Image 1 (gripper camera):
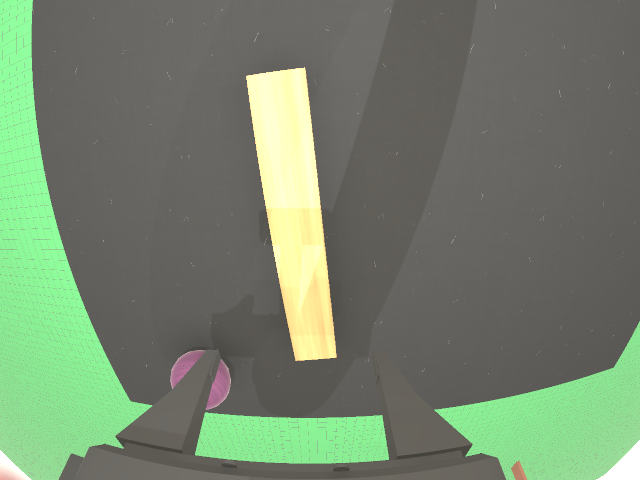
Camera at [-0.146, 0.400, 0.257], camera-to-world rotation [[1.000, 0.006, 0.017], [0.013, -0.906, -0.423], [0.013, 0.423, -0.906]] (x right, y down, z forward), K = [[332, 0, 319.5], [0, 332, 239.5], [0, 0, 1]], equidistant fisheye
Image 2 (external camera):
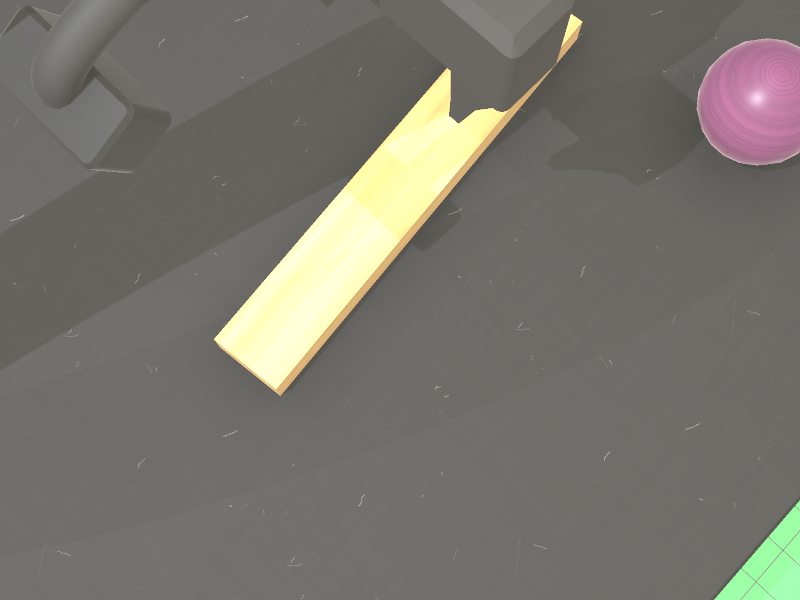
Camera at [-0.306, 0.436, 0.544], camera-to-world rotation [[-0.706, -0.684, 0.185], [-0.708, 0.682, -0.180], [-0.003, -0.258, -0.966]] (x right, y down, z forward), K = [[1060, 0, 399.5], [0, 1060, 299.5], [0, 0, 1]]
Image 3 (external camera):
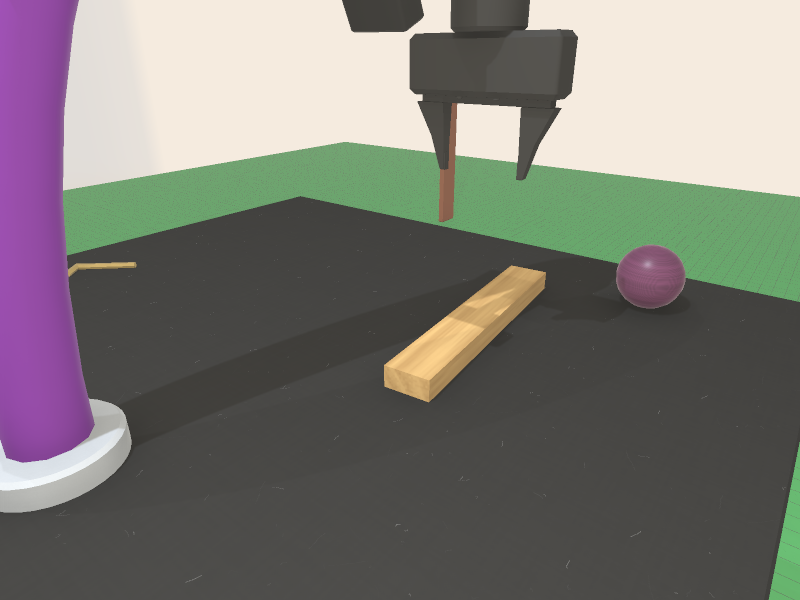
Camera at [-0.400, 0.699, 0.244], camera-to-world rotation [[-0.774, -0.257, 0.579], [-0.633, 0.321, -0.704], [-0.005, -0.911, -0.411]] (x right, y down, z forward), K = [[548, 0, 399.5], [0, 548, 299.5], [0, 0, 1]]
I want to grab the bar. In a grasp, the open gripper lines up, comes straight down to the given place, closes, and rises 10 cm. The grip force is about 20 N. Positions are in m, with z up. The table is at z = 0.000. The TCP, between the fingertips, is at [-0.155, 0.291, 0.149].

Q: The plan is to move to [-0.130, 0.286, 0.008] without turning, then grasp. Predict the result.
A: A finger hits the bar on the way in.
